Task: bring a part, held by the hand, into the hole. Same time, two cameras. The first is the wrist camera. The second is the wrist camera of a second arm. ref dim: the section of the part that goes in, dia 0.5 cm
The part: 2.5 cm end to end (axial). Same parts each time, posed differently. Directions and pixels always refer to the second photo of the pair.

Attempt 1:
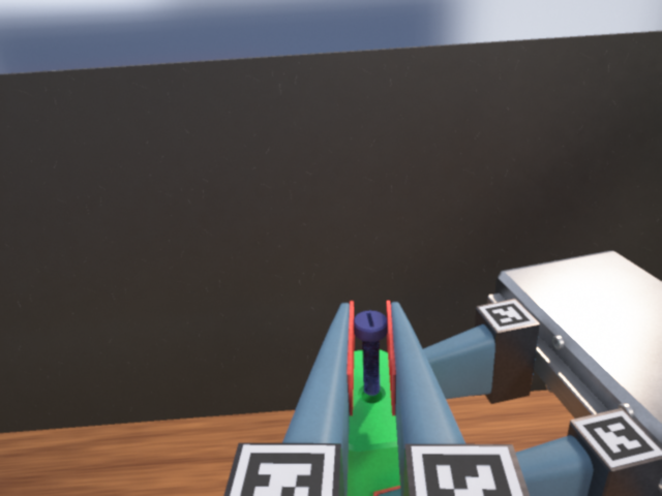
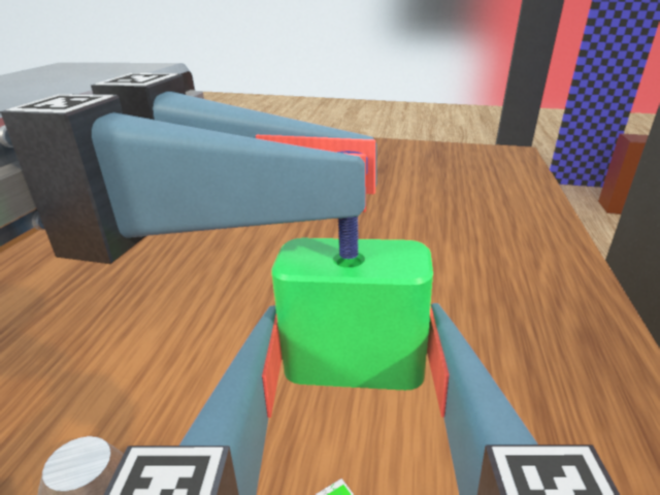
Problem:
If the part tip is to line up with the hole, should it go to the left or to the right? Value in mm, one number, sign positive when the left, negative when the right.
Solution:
0
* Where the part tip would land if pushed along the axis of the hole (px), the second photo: (348, 259)
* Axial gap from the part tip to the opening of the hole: 1 mm

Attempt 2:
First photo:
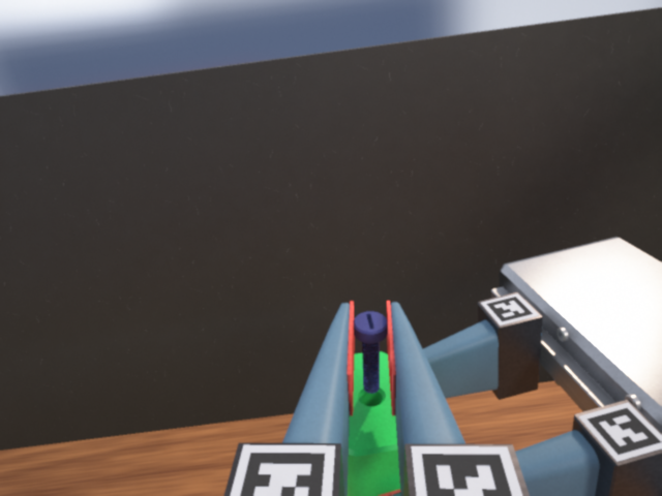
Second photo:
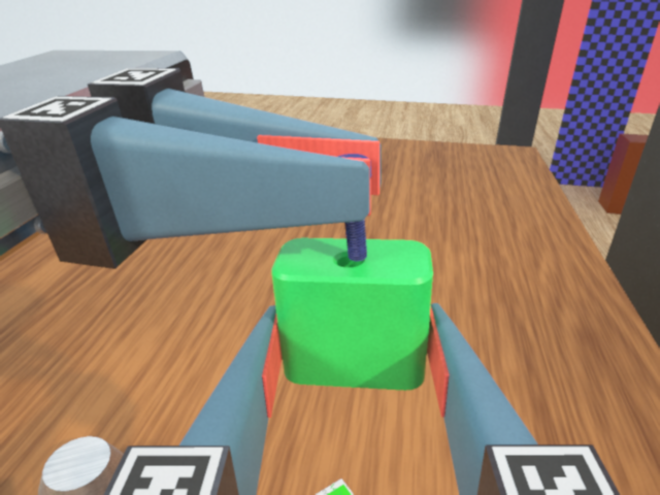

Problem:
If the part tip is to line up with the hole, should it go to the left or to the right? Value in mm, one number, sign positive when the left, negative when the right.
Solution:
2
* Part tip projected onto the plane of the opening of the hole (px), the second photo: (357, 260)
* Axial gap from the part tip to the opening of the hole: 1 mm

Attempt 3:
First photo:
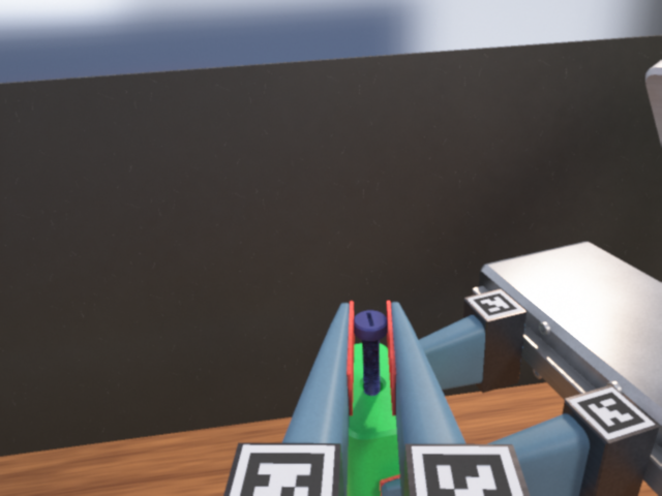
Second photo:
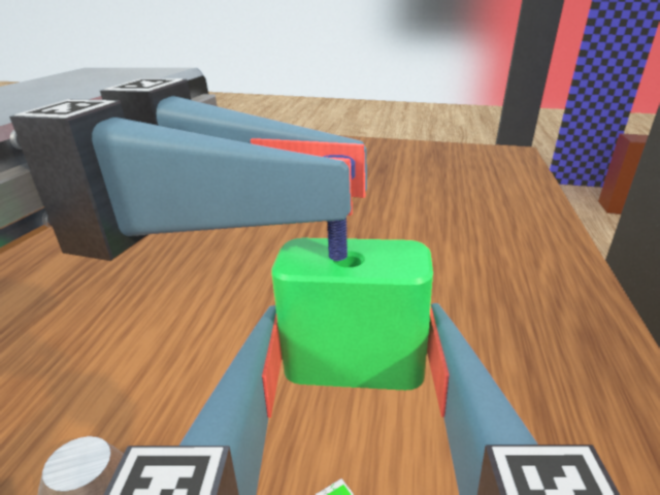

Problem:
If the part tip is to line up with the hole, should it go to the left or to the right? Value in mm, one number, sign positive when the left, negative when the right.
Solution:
-3
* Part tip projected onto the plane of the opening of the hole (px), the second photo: (338, 256)
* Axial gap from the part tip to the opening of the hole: 0 mm

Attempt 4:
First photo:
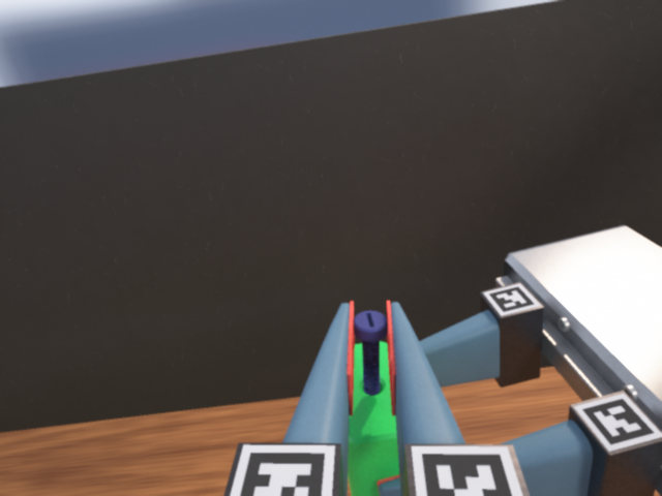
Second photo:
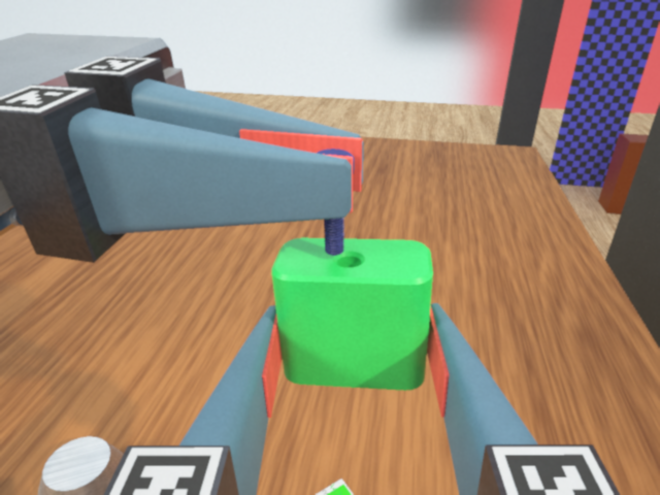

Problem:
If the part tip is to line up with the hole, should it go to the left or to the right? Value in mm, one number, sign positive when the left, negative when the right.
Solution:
-4
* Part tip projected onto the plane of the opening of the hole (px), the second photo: (334, 257)
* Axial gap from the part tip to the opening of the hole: 2 mm

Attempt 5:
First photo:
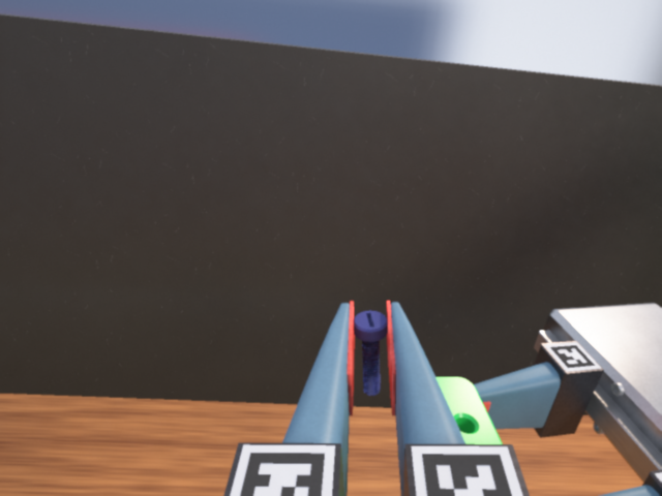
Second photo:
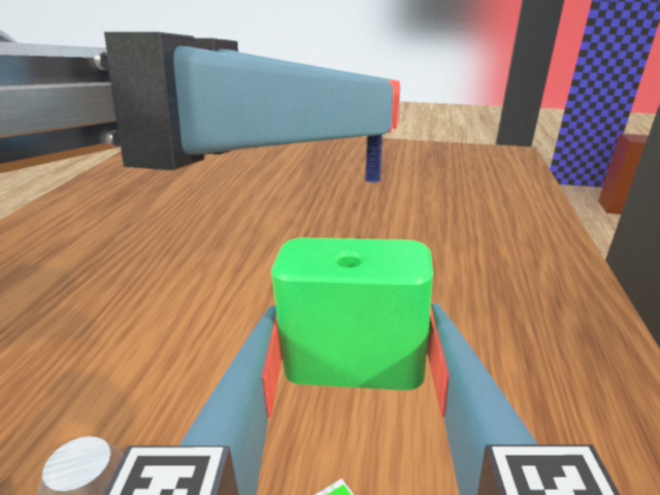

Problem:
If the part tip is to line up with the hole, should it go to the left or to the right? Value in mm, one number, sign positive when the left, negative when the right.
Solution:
7
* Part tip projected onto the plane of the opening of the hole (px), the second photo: (372, 209)
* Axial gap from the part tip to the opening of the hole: 9 mm
